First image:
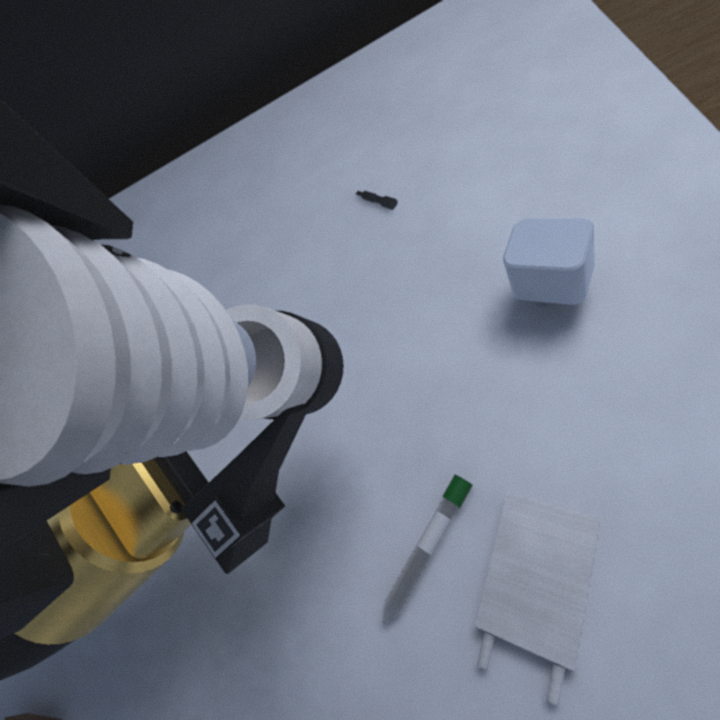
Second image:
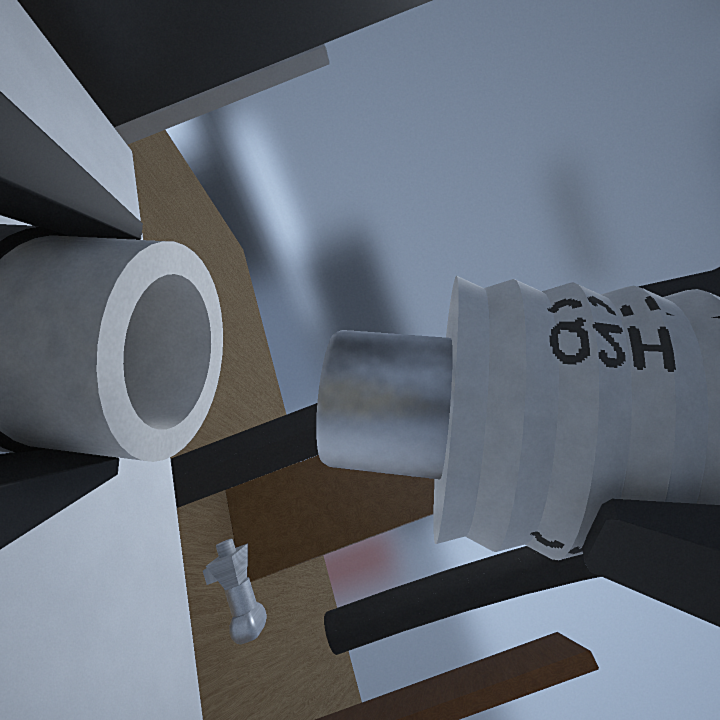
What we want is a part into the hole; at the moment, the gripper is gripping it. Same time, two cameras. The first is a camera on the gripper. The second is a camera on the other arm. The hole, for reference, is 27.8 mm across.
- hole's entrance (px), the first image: (246, 361)
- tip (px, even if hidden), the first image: (216, 362)
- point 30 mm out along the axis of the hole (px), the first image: (192, 356)
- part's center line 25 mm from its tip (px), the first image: (153, 355)
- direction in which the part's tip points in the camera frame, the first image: [0.23, 0.06, 0.97]
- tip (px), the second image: (331, 396)
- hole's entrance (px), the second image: (174, 352)
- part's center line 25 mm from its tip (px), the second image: (473, 410)
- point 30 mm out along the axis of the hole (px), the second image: (337, 366)
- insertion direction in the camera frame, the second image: [-0.99, -0.09, 0.14]
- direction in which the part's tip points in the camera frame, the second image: [-0.99, -0.08, 0.13]
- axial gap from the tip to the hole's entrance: 28.7 mm
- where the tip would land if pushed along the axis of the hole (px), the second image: (183, 382)
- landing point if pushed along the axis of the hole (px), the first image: (264, 366)

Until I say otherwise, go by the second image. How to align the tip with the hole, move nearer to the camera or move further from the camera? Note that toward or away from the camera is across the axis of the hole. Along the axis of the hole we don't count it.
nearer

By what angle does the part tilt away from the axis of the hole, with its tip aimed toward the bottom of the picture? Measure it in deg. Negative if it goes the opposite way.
0.3
